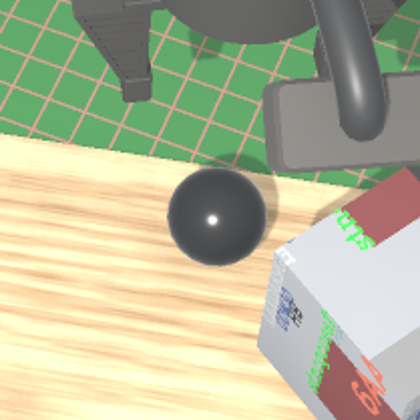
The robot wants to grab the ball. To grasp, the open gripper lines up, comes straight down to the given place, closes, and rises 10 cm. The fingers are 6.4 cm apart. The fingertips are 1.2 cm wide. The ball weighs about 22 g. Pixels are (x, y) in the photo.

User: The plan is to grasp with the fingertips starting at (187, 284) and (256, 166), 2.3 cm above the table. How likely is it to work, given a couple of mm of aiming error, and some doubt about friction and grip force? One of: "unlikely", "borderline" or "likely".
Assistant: likely
